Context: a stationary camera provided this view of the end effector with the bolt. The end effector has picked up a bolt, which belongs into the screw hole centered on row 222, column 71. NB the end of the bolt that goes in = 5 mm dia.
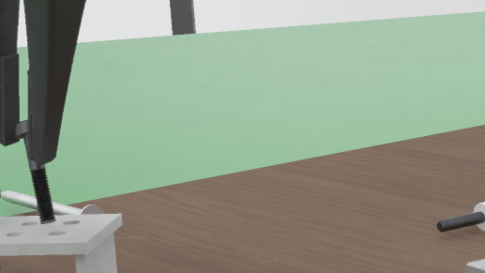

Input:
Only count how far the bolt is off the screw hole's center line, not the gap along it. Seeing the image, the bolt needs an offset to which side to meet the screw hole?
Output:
The right
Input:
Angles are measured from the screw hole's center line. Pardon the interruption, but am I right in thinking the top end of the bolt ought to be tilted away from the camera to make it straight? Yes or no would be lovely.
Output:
No
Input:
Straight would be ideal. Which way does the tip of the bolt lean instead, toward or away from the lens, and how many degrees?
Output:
Toward the lens, 20°
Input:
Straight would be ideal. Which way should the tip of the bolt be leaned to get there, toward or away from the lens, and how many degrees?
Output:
Away from the lens, 20°
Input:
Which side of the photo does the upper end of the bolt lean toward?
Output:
The left.
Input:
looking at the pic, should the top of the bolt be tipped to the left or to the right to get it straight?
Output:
right
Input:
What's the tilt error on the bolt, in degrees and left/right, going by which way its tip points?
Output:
6° right
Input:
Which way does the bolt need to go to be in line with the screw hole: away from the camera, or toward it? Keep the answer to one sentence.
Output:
It needs to go away from the camera.
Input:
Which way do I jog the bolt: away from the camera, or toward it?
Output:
away
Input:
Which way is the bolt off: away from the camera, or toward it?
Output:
toward
